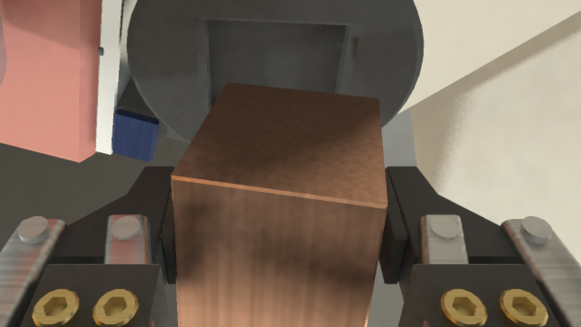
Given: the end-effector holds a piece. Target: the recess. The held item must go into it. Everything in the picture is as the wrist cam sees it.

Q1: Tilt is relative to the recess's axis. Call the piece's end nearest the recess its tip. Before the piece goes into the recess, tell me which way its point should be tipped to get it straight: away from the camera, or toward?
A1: Toward
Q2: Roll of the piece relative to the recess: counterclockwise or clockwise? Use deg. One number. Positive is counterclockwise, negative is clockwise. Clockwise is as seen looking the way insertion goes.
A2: 1
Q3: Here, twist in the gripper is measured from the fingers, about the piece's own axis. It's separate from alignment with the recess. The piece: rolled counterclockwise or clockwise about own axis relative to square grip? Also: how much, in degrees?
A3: clockwise, 2°
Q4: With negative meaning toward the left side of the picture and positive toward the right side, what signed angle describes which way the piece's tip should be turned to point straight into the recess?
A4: -8°
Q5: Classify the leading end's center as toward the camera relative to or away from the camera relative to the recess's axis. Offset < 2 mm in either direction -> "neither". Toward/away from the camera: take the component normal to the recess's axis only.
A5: away
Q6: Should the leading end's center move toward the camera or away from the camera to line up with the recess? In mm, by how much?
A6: toward, 6.2 mm
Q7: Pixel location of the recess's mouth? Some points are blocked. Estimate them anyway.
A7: [274, 83]
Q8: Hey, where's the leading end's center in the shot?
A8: [296, 154]
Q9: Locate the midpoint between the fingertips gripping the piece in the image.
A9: [280, 189]
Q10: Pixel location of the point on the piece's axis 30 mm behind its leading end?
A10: [277, 242]
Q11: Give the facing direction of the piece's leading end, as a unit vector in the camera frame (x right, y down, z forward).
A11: [0.18, -0.40, 0.90]
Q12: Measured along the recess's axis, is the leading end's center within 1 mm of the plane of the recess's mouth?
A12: no
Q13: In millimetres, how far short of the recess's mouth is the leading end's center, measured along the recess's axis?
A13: 18.0 mm
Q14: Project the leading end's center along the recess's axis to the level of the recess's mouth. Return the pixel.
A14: [294, 101]
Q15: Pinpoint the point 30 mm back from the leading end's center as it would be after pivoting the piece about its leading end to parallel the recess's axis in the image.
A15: [300, 275]
